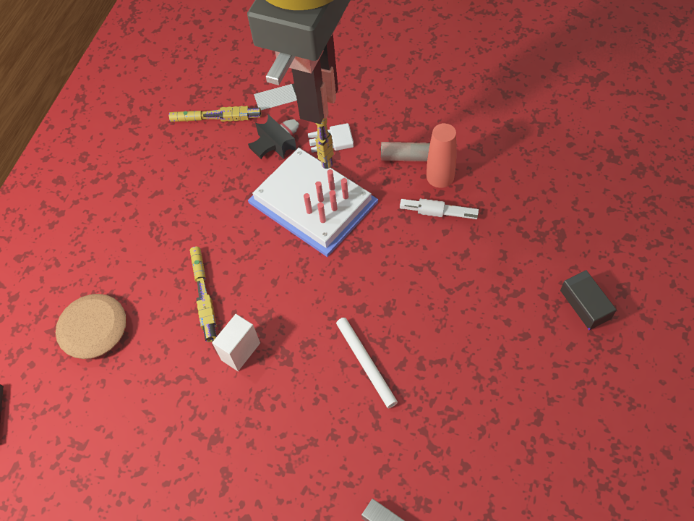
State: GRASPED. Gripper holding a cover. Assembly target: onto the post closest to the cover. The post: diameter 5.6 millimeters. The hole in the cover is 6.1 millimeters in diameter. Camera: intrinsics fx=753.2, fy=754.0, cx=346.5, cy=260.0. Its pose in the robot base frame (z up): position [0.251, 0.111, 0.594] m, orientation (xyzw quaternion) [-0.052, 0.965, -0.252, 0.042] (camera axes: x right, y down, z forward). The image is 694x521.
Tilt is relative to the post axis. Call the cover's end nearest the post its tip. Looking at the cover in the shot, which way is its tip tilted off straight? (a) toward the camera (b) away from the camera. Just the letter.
b
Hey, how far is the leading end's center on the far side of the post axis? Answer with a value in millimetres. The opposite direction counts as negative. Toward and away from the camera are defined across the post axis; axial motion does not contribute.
-0.8
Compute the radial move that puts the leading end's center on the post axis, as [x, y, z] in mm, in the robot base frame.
[-1.5, -1.1, 0.0]
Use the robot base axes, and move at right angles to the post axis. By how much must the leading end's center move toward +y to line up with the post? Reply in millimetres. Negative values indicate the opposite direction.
-1.1
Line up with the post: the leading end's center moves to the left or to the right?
Right
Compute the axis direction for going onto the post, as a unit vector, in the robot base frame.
[0.00, 0.00, -1.00]
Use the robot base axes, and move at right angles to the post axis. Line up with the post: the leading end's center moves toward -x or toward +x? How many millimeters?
-x, 1.5 mm
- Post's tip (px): (330, 171)
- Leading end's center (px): (327, 164)
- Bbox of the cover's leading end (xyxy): [321, 159, 332, 169]
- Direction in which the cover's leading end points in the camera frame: [0.06, 0.47, 0.88]
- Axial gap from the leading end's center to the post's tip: 12.5 mm
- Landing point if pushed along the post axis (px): (328, 172)
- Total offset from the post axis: 1.9 mm
